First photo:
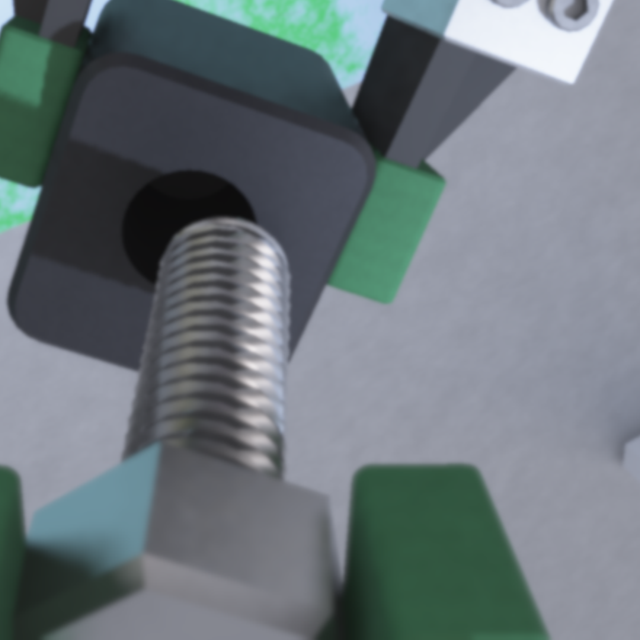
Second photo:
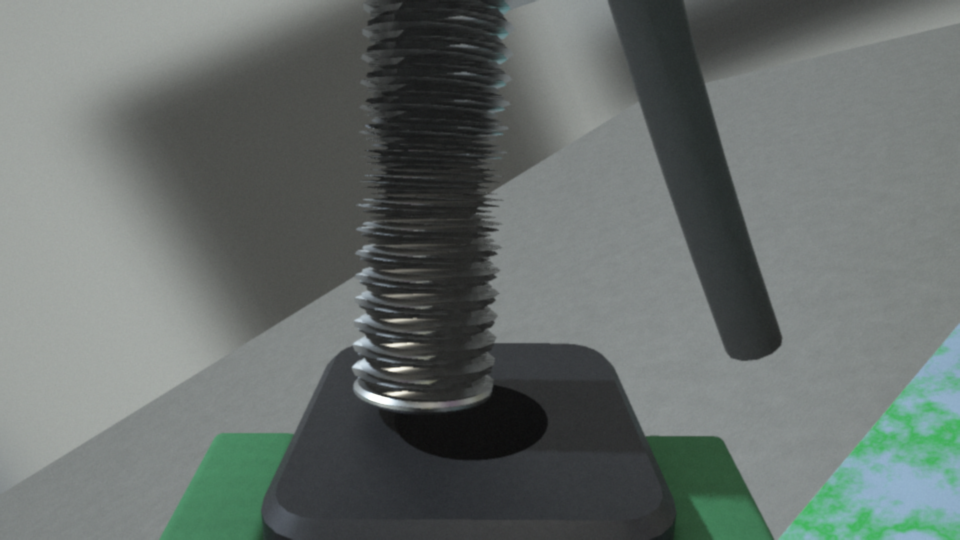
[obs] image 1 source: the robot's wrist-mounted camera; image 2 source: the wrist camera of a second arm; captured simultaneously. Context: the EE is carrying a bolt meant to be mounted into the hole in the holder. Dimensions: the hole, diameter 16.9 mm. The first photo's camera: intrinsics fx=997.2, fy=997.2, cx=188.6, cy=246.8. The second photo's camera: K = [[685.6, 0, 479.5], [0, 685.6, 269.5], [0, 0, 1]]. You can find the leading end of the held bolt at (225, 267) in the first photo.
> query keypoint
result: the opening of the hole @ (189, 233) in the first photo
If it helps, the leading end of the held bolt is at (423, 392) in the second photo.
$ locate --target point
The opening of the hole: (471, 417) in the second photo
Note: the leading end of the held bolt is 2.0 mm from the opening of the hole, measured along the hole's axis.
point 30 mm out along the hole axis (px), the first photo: (190, 364)
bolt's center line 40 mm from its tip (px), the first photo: (197, 521)
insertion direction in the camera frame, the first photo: [0.00, -0.43, 0.90]
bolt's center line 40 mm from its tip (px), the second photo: (439, 21)
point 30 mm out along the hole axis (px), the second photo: (474, 142)
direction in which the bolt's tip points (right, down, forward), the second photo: [-0.05, 0.99, 0.13]
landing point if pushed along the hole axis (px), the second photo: (423, 408)
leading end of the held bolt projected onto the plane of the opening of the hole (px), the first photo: (224, 260)

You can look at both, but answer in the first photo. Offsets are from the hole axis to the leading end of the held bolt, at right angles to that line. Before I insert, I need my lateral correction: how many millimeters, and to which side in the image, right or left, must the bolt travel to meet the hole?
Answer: 4 mm, left

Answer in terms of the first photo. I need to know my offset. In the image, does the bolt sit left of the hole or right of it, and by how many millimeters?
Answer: Right of it, 4 mm

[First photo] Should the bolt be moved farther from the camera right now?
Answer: No

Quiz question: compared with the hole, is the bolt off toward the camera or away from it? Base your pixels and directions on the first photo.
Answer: Away from it

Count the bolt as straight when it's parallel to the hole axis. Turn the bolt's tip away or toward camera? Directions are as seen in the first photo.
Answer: away

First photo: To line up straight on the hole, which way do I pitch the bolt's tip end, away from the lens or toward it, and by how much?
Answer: Away from the lens, 8.1°

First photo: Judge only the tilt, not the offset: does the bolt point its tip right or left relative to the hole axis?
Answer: right

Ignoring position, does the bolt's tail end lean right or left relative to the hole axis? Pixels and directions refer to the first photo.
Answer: left
